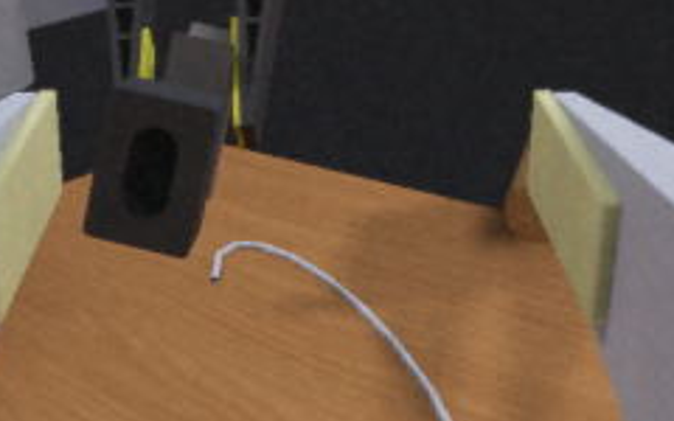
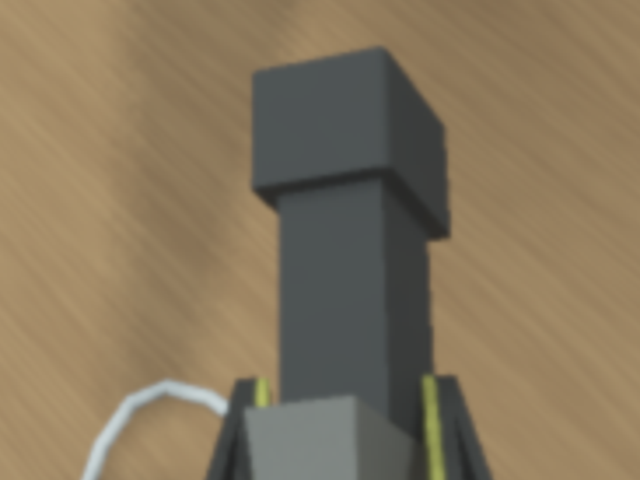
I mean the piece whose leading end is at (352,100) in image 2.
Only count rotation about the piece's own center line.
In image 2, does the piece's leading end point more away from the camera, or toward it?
away
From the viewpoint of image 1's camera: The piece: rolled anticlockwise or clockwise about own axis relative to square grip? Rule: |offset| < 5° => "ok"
clockwise
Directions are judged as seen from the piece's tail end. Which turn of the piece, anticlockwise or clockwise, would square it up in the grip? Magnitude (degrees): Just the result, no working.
20° clockwise
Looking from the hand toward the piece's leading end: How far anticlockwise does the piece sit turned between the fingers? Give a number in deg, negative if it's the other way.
20
